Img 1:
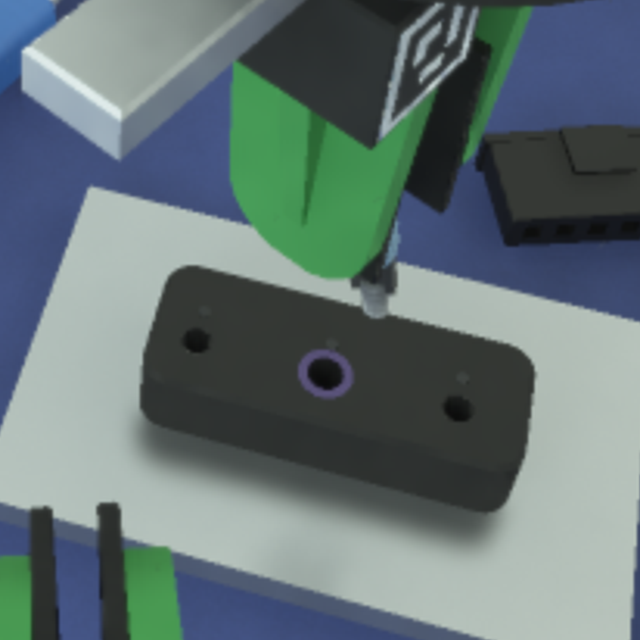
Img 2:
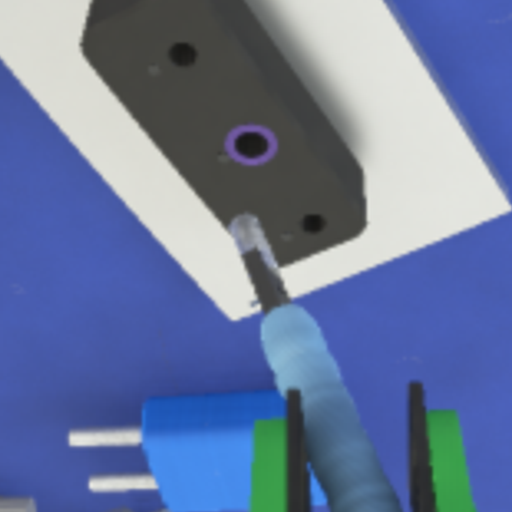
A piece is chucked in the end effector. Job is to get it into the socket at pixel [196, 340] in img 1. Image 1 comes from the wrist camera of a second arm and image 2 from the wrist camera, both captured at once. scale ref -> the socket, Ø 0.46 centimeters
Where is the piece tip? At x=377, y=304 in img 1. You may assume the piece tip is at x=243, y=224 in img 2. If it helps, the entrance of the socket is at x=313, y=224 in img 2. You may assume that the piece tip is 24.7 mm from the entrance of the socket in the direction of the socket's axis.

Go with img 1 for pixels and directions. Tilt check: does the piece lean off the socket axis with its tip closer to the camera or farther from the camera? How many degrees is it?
15 degrees farther

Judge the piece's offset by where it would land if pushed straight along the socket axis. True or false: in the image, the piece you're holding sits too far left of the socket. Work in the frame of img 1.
False

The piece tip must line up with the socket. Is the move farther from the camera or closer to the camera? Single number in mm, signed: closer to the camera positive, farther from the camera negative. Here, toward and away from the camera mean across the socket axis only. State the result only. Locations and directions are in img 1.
-4

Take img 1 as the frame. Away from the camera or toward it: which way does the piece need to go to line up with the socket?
away
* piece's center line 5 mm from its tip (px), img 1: x=375, y=291
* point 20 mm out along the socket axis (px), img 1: x=205, y=266
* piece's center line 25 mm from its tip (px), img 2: x=295, y=348
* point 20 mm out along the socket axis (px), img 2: x=315, y=309
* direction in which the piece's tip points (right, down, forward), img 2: [-0.35, -0.53, 0.77]
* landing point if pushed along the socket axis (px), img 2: x=248, y=118
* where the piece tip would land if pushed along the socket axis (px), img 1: x=354, y=395
